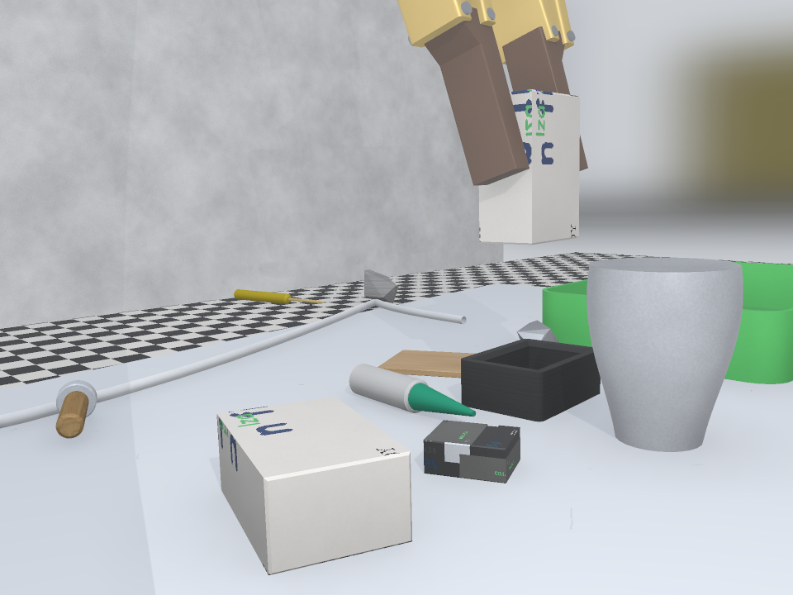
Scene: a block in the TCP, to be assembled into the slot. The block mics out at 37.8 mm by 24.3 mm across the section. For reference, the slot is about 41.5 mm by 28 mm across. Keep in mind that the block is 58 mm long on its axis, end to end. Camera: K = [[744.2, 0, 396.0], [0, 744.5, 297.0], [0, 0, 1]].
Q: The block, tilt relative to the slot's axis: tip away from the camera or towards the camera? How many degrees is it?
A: 0°
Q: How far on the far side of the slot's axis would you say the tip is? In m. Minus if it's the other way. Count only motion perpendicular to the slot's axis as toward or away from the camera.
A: -0.0010
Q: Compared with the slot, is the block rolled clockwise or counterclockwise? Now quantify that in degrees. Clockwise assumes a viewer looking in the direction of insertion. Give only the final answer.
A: 0°
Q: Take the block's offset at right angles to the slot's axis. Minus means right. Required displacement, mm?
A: -1.0 mm
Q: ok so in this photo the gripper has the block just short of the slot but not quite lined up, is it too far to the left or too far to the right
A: too far to the left
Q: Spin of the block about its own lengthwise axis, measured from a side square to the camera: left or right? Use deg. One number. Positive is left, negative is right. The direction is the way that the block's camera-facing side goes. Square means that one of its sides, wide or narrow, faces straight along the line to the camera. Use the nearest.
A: 31
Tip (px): (530, 240)
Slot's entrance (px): (532, 353)
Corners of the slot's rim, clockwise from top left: (476, 358), (529, 341), (585, 349), (535, 368)
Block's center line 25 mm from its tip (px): (530, 179)
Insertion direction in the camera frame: [0.02, 0.99, 0.15]
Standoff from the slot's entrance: 0.0479 m
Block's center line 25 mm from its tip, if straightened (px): (530, 179)
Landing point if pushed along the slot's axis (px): (529, 354)
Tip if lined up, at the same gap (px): (532, 240)
